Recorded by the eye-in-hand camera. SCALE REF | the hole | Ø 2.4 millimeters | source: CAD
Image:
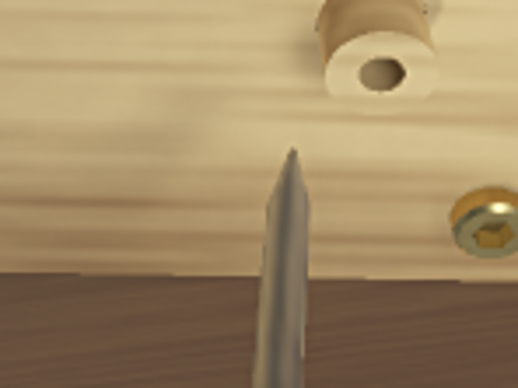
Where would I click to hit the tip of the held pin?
(293, 149)

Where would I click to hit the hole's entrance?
(381, 74)

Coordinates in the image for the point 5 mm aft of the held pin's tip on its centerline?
(286, 248)

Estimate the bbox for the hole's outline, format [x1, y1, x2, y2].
[358, 57, 405, 91]

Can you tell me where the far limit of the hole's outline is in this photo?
(384, 91)

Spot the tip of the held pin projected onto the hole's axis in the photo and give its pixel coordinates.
(396, 153)

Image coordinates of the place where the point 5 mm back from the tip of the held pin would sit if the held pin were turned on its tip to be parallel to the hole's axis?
(303, 241)

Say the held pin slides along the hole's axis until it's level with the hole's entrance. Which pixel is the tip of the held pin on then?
(284, 70)

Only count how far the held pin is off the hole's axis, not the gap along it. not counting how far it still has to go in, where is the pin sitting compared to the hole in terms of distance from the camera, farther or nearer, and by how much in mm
nearer, 1 mm

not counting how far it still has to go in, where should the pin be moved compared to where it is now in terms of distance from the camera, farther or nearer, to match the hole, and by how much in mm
farther, 1 mm

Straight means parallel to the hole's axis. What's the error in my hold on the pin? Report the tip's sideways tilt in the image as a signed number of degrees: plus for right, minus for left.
9°

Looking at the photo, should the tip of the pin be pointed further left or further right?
It should be pointed further left.

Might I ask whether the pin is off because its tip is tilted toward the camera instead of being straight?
Yes

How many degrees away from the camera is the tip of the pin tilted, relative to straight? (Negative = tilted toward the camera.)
-5°

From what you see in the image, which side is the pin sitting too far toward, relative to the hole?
The left
